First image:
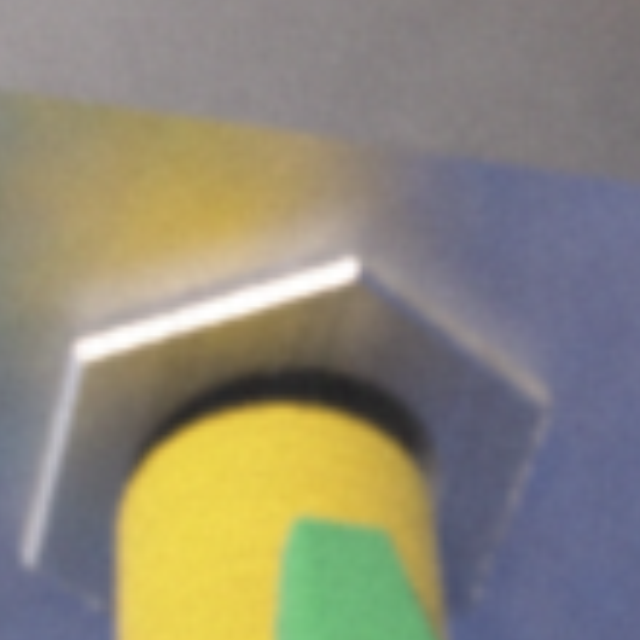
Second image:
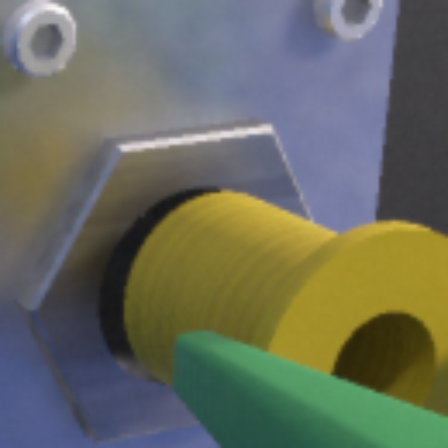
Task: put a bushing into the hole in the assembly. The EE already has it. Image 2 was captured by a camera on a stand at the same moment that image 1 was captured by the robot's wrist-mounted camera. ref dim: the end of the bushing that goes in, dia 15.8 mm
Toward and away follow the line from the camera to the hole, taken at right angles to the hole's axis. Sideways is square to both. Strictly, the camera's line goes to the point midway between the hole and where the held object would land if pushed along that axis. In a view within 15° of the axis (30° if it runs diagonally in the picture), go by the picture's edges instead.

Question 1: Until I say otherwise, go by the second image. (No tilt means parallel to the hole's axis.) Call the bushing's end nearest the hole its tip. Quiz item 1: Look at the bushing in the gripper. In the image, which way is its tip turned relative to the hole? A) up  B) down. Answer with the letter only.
B
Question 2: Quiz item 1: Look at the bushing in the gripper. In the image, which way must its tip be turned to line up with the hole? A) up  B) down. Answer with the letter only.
A
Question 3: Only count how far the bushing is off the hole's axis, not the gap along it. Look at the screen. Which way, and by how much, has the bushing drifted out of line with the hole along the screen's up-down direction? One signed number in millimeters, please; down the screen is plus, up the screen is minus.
-1 mm
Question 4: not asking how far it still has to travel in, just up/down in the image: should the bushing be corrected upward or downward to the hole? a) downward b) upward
a
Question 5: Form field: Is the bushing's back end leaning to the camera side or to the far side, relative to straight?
The back end leans 1.7° to the camera side.
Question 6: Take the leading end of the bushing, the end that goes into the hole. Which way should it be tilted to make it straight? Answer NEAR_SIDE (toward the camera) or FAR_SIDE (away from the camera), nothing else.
NEAR_SIDE
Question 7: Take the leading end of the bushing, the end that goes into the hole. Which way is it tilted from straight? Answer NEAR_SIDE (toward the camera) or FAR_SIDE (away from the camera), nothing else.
FAR_SIDE
